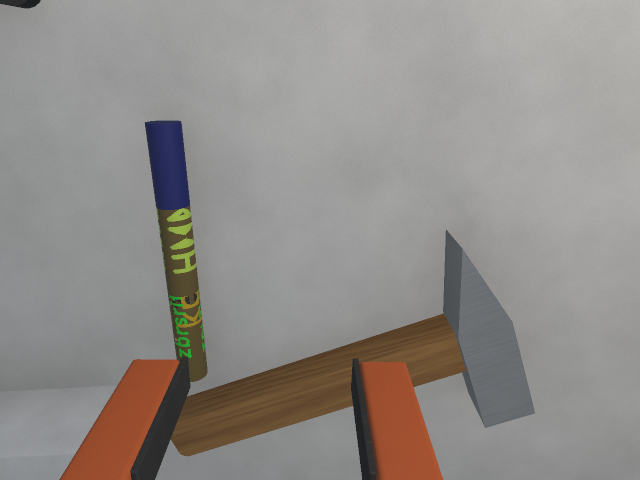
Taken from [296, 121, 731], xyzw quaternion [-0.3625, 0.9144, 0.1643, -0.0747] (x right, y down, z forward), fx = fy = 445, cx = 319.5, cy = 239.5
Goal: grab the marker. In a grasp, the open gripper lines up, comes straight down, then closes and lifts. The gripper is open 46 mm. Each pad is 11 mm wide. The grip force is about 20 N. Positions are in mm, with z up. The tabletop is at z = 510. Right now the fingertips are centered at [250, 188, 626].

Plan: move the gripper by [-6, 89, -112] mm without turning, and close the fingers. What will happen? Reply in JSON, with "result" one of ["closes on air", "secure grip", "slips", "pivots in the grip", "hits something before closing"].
{"result": "secure grip"}

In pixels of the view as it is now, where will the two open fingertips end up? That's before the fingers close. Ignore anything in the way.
[151, 348] and [232, 349]

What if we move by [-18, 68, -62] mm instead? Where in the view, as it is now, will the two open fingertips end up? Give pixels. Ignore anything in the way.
[164, 399] and [264, 400]

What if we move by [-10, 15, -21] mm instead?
[200, 375] and [335, 377]

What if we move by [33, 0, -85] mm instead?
[179, 209] and [283, 211]

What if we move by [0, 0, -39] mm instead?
[217, 303] and [342, 305]

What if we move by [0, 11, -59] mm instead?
[209, 298] and [320, 299]

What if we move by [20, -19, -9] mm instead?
[181, 269] and [345, 271]

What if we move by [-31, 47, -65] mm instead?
[217, 382] and [316, 383]
